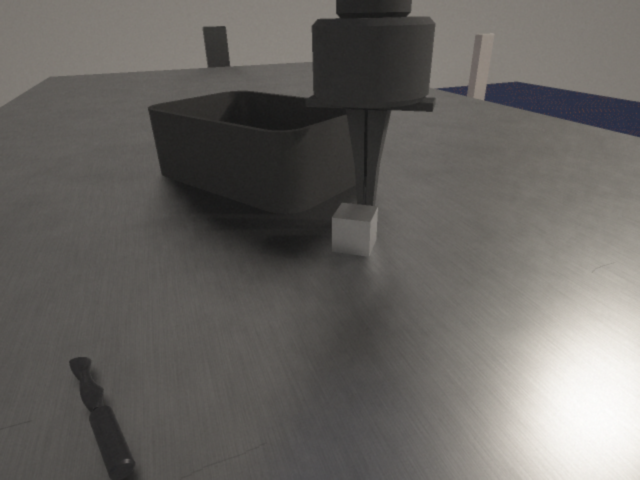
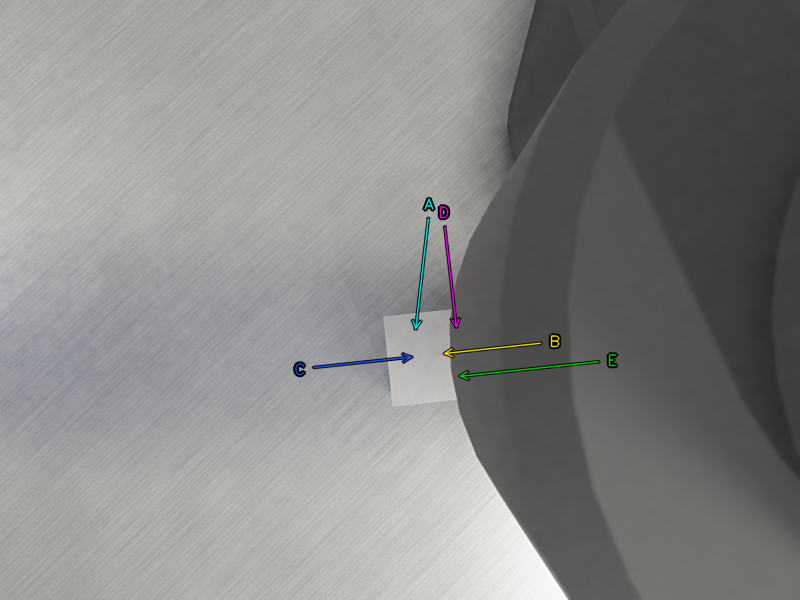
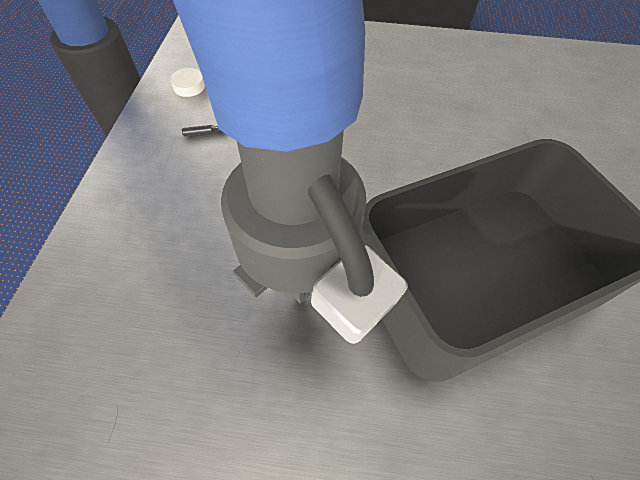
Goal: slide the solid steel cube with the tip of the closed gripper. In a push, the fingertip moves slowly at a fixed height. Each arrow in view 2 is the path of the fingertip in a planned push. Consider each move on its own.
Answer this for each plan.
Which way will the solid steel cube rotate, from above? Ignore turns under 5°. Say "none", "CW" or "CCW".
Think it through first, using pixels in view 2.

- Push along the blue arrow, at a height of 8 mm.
Center of mass: (430, 355)
Path: (313, 367) to (411, 357)
The line of the push goes through the center of mass.
That leaves almost no lever to turn it.
Answer: none

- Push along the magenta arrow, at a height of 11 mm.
Center of mass: (430, 355)
Path: (444, 226) to (456, 326)
Looking along the push, its line passes 10 mm left of the center of mass.
Pushing on the left turns it clockwise.
Answer: CW
